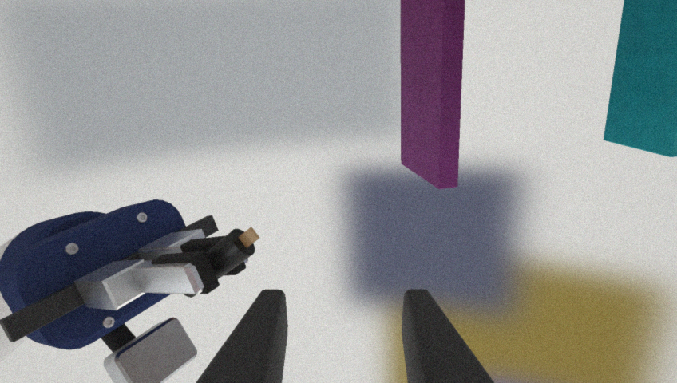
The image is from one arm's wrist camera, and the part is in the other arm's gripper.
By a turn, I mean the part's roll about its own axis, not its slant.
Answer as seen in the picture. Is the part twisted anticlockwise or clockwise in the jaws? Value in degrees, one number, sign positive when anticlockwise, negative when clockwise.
5.0
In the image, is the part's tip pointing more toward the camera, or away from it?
toward
